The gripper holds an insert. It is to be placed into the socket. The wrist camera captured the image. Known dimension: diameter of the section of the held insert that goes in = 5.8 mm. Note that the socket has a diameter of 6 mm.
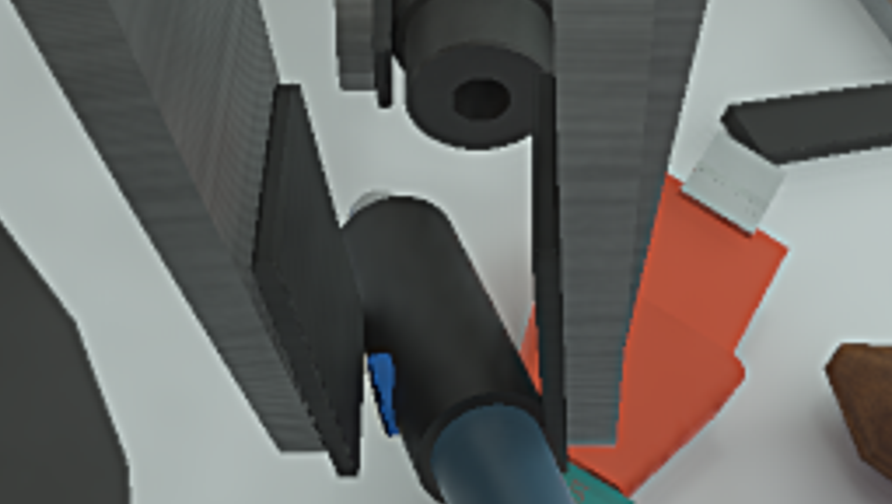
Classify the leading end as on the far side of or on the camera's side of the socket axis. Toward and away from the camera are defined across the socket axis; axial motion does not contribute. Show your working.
Leading end at (376,215), socket at (481,100)
Gap along the axis ≈ 11.2 mm
Pushed straight in, it lands at (378,134)
Its miss has a component of 33.0 px away from the camera
Scale that way ≈ 7.05 px/mm
Offset = 33.0 / 7.05 = 4.7 mm
Final answer: far side
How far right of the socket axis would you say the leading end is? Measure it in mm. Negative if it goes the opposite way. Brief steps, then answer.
Leading end at (376,215), socket at (481,100)
Gap along the axis ≈ 11.2 mm
Pushed straight in, it lands at (378,134)
Its miss has a component of 102.5 px left
Scale that way ≈ 9.96 px/mm
Offset = 102.5 / 9.96 = 10.3 mm
Final answer: -10.3
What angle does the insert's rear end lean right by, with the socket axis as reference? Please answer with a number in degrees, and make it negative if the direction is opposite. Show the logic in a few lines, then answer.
Leading end at (376,215)
30 mm back along its center line: (454,381)
If it were straight, that would be at (374,482)
The difference has a component of 83.9 px right
At about 12.26 px/mm, that's 83.9 / 12.26 = 6.8 mm
Its rear end leans asin(6.8 / 30) = 13° that way, so its leading end points left
Final answer: 13
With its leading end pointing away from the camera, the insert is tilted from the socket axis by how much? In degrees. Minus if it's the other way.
21
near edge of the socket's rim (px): (482,78)
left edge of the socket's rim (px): (450,100)
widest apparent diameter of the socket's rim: 60 px
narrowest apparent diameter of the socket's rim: 43 px
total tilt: 25°
